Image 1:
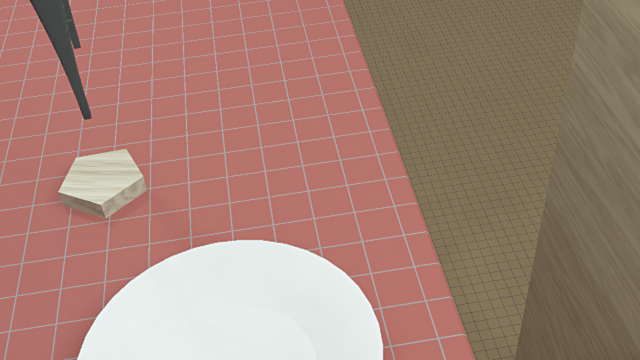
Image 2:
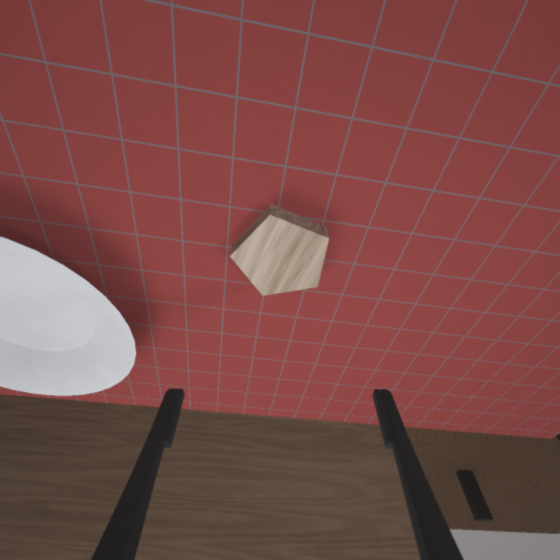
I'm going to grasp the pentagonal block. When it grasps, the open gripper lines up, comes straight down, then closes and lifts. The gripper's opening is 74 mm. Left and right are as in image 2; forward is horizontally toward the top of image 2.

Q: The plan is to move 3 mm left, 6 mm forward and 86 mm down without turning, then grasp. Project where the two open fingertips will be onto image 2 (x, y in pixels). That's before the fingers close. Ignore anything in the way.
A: (211, 254) and (335, 254)

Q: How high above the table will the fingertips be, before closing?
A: 4 mm

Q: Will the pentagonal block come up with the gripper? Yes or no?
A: Yes

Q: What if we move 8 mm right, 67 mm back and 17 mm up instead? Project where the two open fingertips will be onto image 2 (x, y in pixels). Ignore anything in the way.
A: (219, 497) and (371, 498)

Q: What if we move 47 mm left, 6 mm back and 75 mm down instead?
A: (137, 281) and (262, 281)

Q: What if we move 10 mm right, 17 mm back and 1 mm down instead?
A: (215, 409) and (387, 409)

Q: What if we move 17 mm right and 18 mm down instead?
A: (232, 353) and (401, 354)

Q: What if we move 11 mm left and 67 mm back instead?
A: (188, 459) and (328, 460)

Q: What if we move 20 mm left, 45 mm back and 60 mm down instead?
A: (190, 343) and (306, 343)

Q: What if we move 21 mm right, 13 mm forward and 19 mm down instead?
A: (240, 332) and (420, 333)

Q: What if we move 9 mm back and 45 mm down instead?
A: (208, 322) and (349, 322)
